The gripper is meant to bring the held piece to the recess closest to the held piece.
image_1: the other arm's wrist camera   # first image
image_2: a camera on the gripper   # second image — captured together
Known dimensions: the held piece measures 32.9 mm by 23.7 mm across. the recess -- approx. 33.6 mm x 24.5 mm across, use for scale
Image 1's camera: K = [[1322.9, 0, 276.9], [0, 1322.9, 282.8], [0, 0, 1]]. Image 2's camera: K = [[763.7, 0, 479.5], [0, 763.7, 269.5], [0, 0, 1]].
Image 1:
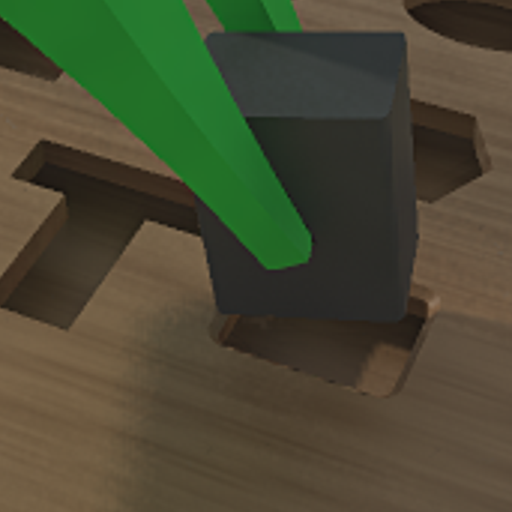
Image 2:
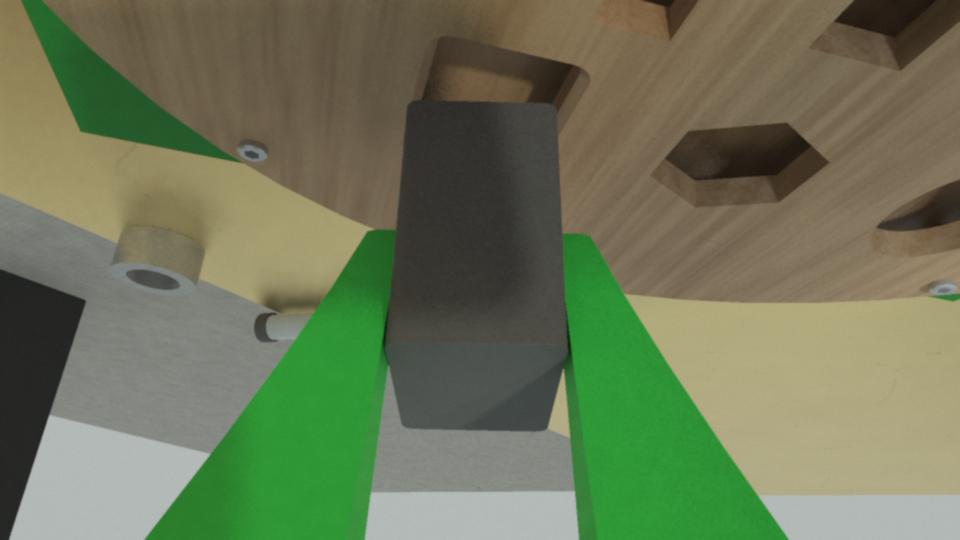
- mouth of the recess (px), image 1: [325, 315]
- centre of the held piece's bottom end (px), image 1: [319, 271]
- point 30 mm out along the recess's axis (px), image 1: [329, 197]
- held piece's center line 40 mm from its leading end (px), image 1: [294, 81]
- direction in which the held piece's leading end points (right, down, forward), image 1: [0.12, 0.73, 0.67]
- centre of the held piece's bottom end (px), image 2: [480, 168]
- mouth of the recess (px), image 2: [488, 115]
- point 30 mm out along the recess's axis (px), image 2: [472, 265]
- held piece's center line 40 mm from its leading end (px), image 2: [475, 381]
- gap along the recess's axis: 12 mm
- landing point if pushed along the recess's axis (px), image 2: [486, 110]
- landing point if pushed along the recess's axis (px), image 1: [317, 316]
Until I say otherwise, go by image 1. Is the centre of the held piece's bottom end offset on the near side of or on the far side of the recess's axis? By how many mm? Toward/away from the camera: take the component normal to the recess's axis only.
0 mm
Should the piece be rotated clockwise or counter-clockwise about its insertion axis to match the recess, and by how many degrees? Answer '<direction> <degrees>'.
clockwise 13
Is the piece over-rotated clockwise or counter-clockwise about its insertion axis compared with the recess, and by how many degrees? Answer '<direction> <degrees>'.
counter-clockwise 13
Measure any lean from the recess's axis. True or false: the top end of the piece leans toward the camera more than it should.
False
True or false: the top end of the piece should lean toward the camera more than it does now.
True
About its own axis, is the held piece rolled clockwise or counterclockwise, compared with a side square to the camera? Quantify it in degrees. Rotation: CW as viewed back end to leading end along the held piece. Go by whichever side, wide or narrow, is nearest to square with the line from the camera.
clockwise, 15°
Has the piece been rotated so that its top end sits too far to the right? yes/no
no
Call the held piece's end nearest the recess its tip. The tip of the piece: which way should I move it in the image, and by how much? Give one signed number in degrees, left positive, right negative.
7°
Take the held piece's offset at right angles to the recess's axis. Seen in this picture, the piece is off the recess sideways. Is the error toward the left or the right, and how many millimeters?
Toward the left, 1 mm
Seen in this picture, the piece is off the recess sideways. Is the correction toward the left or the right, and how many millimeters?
Toward the right, 1 mm
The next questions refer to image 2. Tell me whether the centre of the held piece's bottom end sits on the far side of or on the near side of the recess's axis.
near side
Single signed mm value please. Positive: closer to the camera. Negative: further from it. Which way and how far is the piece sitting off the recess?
1
